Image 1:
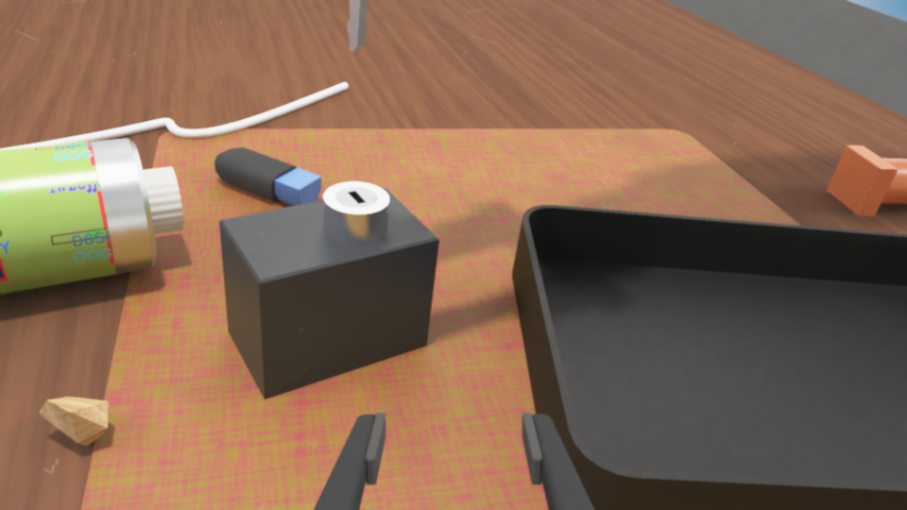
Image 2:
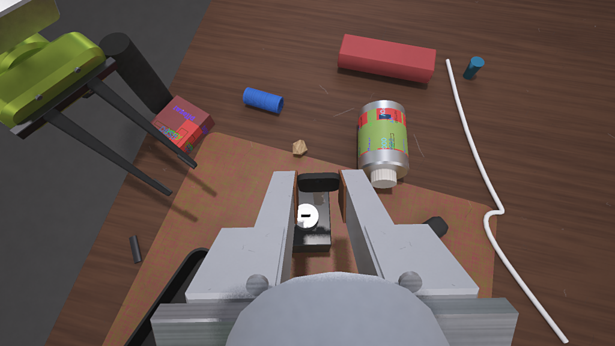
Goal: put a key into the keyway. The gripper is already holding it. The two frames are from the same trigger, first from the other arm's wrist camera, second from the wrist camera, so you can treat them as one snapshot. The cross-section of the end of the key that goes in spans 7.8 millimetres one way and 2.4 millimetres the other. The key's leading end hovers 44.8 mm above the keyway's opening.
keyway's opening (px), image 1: (356, 197)
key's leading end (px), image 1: (354, 50)
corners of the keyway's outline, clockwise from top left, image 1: (347, 192), (355, 190), (366, 202), (358, 204)
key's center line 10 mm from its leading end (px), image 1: (356, 17)
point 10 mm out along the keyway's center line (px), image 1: (357, 169)
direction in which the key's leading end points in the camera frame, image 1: [-0.14, 0.81, 0.56]
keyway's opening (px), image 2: (305, 215)
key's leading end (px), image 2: (319, 203)
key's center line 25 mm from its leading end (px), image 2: (319, 193)
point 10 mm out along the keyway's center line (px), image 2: (305, 212)
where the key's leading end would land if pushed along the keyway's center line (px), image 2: (318, 218)
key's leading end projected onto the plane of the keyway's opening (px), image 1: (350, 180)
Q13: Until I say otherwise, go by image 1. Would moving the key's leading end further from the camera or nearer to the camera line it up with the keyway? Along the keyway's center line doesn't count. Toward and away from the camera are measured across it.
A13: nearer
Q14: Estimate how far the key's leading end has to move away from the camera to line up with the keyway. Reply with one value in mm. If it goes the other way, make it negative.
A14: -11.1
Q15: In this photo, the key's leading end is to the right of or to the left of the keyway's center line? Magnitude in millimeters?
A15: 2.4 mm left
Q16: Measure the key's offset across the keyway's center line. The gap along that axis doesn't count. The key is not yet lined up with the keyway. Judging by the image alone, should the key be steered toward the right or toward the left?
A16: Toward the right
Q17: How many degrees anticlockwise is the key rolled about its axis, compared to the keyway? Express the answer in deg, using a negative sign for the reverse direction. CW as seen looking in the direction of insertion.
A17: 0
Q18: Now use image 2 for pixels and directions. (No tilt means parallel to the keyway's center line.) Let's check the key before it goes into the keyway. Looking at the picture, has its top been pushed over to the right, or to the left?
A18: Left
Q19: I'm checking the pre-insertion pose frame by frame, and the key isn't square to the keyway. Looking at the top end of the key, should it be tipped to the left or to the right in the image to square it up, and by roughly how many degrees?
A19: To the right, about 2°
